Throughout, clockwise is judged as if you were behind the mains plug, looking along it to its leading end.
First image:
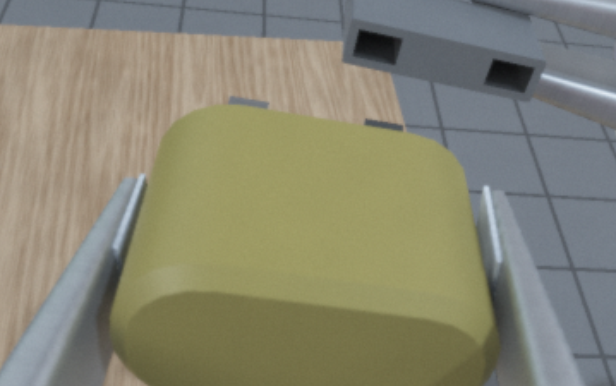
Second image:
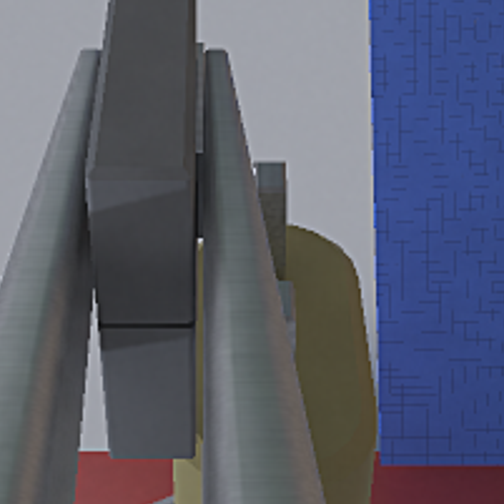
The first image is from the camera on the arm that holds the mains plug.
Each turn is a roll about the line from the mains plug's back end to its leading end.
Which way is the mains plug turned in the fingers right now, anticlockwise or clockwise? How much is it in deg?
clockwise, 10.3°
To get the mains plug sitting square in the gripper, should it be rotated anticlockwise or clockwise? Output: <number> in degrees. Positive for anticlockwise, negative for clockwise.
10.3
